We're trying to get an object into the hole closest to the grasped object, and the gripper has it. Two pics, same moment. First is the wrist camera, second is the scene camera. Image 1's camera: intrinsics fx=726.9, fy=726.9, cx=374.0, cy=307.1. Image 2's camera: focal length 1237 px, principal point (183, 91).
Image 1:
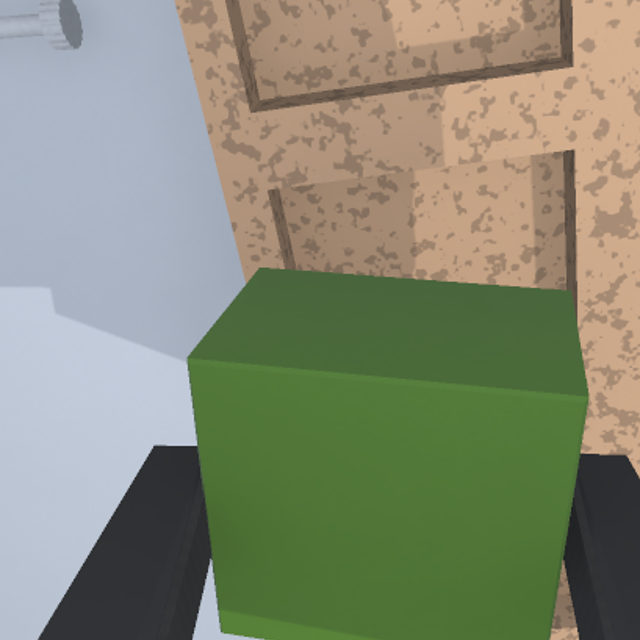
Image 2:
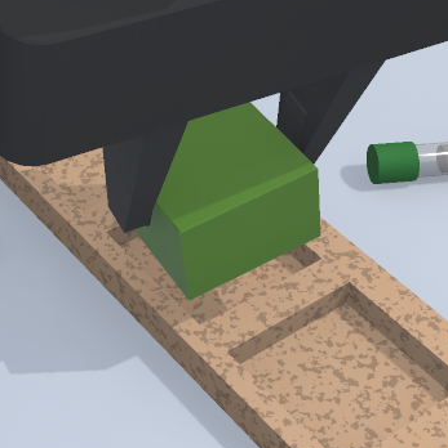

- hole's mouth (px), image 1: (434, 305)
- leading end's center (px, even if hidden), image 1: (406, 407)
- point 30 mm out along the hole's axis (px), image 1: (445, 421)
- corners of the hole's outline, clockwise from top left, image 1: (267, 190), (574, 149), (579, 405), (321, 431)
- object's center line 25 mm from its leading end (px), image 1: (377, 532)
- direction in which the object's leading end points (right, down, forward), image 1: [0.17, -0.43, 0.89]
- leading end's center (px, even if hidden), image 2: (217, 223)
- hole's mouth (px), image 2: (213, 245)
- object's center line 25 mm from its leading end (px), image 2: (209, 155)
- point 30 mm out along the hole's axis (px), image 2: (219, 165)
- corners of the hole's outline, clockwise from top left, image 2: (105, 232), (224, 175), (322, 258), (200, 325)
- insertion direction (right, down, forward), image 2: [-0.04, 0.80, 0.60]
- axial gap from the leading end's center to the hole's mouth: 16.7 mm
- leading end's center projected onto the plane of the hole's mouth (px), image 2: (213, 267)
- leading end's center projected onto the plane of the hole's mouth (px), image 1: (405, 347)
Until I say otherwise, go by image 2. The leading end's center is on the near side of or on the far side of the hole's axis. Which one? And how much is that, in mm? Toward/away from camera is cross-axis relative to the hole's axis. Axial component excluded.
near side, 8.8 mm
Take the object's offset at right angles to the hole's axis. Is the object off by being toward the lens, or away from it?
Toward the lens, 8.8 mm.
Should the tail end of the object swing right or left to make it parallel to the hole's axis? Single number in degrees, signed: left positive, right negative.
-7.9
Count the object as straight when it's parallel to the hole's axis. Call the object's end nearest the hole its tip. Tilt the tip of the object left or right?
Left
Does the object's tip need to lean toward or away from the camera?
It needs to lean toward the camera.
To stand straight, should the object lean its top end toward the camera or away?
away
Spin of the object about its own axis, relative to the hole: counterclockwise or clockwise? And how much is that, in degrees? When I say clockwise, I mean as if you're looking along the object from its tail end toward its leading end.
clockwise, 8.4 degrees
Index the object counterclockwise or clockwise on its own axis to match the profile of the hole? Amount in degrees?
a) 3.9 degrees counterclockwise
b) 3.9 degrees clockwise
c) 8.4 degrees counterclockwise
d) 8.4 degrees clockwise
c
